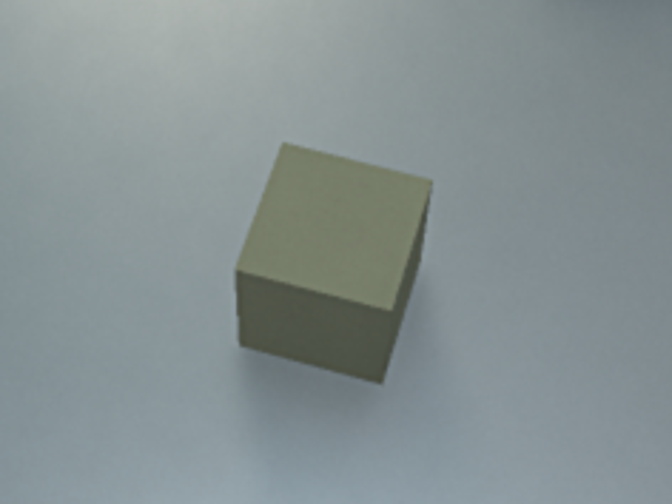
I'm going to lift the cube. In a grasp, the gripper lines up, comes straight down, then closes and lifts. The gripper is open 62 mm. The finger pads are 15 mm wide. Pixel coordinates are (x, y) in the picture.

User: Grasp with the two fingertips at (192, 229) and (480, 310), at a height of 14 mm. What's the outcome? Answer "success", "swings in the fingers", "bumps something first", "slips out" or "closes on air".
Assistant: success
